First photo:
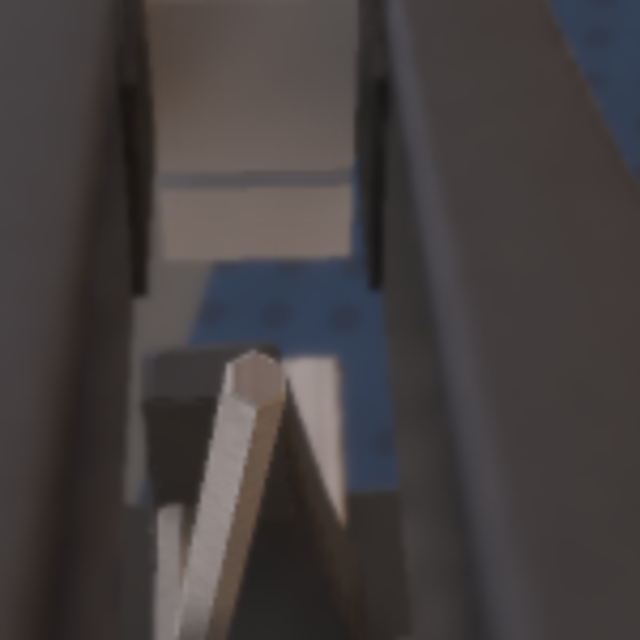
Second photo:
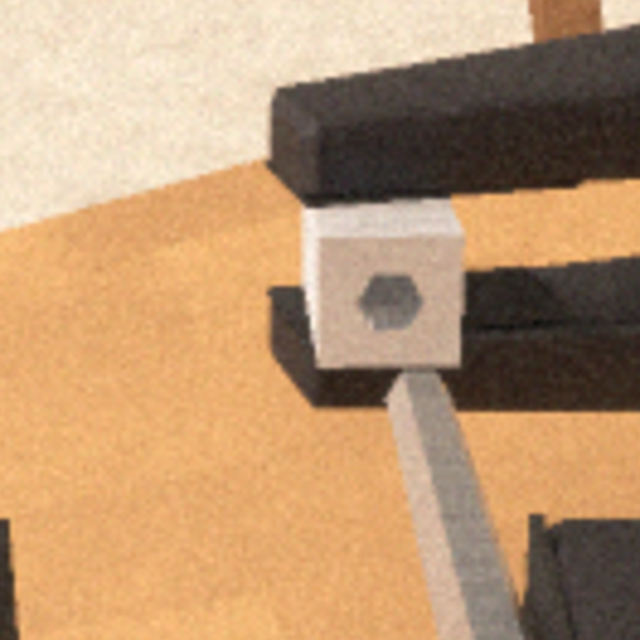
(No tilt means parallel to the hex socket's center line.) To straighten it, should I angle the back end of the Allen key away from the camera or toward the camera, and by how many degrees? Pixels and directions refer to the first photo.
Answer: Toward the camera, 2 degrees

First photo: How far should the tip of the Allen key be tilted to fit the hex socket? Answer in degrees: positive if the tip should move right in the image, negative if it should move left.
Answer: -7°

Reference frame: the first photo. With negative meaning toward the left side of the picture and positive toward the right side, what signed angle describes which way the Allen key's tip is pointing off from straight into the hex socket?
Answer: +7°
